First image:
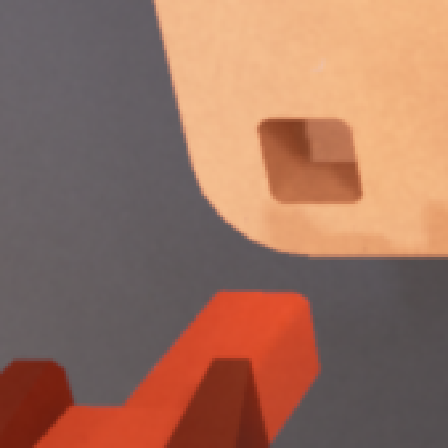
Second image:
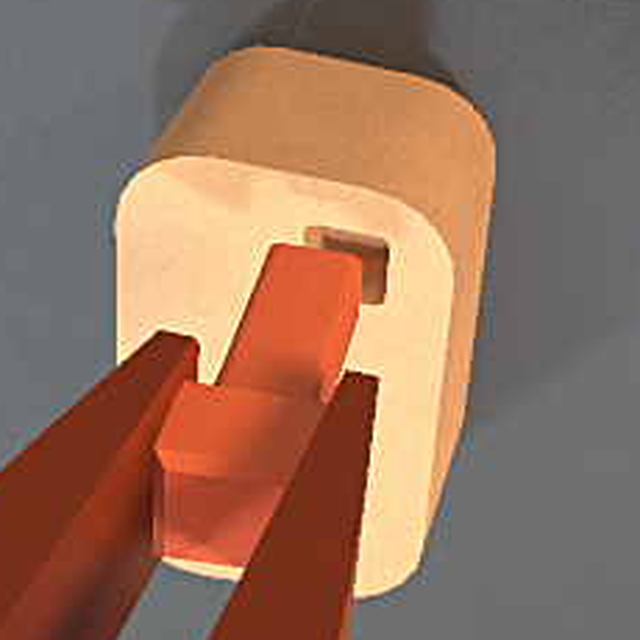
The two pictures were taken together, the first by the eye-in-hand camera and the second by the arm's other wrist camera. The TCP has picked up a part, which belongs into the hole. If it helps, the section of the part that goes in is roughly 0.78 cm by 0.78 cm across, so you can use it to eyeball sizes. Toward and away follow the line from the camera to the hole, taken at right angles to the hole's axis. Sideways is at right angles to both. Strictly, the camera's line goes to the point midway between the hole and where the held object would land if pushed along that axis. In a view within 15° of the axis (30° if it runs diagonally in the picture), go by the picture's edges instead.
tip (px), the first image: (268, 333)
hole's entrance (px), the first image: (310, 161)
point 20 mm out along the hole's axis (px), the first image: (234, 277)
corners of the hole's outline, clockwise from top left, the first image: (254, 118), (349, 118), (364, 204), (272, 204)
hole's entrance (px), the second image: (345, 265)
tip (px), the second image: (314, 283)
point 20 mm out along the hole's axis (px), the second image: (287, 391)
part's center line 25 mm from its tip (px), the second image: (243, 480)
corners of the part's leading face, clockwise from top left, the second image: (269, 238), (364, 255), (357, 326), (265, 310)
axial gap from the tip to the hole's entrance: 15 mm
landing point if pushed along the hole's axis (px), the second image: (356, 195)
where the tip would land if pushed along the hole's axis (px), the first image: (320, 245)
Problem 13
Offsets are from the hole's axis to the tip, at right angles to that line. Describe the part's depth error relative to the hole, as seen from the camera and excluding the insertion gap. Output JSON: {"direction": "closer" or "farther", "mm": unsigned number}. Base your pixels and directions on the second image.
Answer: {"direction": "closer", "mm": 8}
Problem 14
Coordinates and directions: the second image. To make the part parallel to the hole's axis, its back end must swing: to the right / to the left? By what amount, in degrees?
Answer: left, 3°
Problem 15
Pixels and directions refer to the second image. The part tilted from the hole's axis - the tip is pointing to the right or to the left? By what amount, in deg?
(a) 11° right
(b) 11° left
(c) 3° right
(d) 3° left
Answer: d
